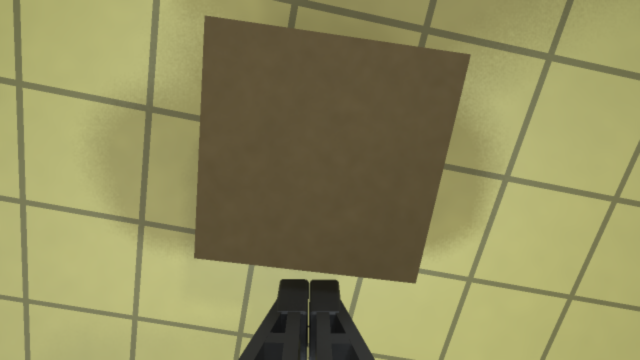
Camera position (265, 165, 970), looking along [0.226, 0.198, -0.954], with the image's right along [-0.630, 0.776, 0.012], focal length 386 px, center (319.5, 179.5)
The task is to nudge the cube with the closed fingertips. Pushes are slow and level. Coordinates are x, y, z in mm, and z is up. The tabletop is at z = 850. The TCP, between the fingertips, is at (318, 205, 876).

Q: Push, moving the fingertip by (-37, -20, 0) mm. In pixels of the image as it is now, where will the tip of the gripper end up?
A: (338, 159)

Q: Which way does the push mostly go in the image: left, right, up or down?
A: up

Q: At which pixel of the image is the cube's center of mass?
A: (320, 139)

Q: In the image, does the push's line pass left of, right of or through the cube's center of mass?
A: Right of it

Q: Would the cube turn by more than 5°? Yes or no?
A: Yes
